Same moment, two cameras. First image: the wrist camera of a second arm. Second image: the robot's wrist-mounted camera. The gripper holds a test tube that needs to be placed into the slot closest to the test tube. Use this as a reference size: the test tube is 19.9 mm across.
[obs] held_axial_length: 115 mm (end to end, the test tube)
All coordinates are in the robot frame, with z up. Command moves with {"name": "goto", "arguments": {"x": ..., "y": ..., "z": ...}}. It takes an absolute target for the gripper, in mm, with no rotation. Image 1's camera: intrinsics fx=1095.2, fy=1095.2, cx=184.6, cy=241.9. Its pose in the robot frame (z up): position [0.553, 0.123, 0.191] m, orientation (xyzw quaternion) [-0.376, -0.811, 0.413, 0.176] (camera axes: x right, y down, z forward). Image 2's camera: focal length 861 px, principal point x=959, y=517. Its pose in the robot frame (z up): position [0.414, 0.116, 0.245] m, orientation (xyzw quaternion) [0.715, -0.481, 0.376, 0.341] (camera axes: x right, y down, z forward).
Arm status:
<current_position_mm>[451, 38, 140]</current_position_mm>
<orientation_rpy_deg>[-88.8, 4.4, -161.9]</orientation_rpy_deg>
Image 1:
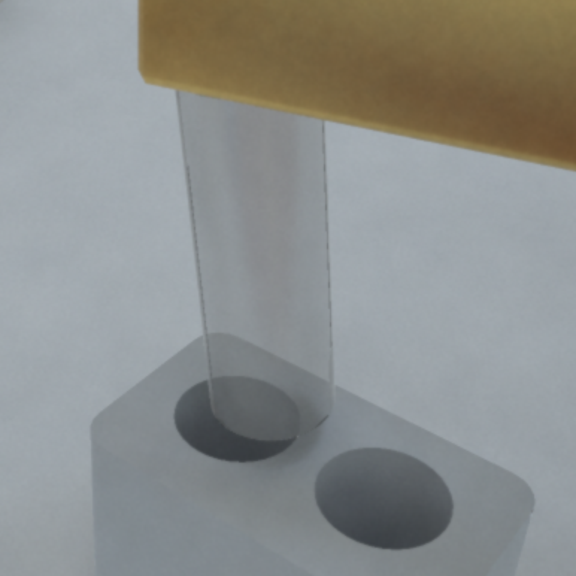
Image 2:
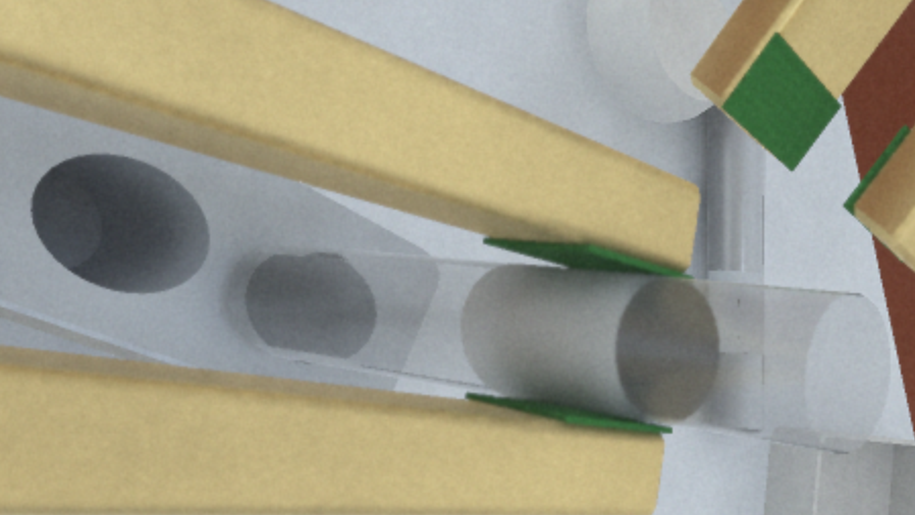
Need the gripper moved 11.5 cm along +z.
{"name": "goto", "arguments": {"x": 451, "y": 38, "z": 255}}
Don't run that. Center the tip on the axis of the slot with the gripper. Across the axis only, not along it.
{"name": "goto", "arguments": {"x": 453, "y": 32, "z": 140}}
